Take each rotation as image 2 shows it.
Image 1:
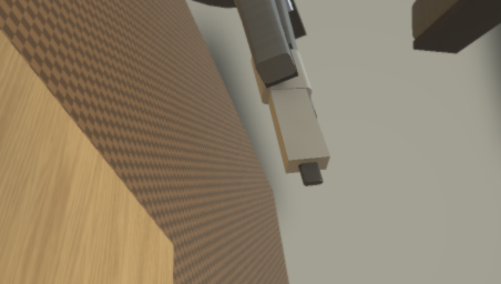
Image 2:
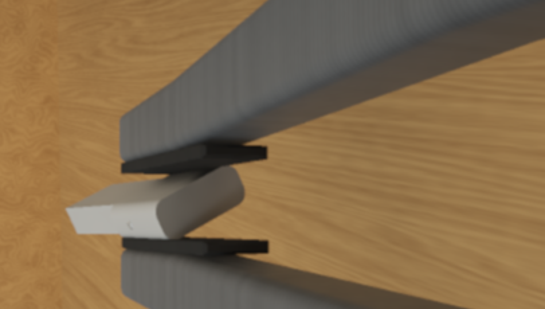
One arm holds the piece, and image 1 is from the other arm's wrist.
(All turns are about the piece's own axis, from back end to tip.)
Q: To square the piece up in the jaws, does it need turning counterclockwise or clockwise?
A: clockwise
